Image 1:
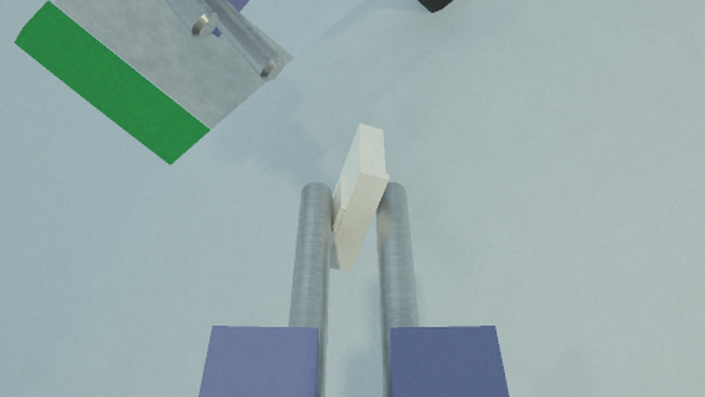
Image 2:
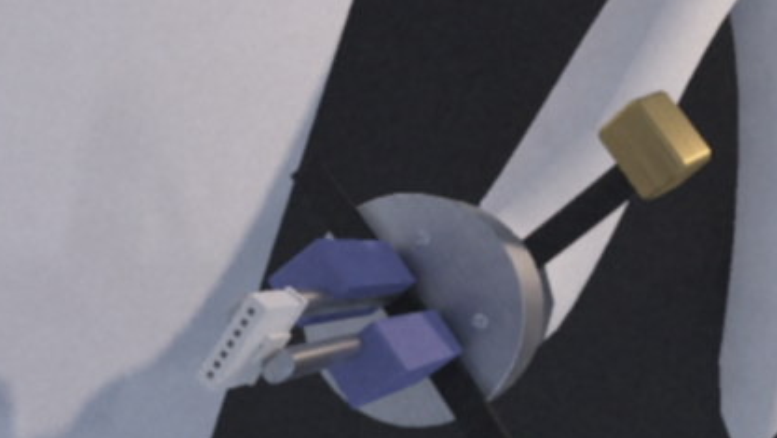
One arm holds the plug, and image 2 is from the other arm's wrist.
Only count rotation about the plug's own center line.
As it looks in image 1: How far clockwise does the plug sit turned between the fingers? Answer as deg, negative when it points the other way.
17.8
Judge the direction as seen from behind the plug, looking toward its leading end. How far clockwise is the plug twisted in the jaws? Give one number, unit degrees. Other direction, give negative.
17.8
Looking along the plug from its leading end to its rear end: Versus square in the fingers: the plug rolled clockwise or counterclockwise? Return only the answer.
Counterclockwise
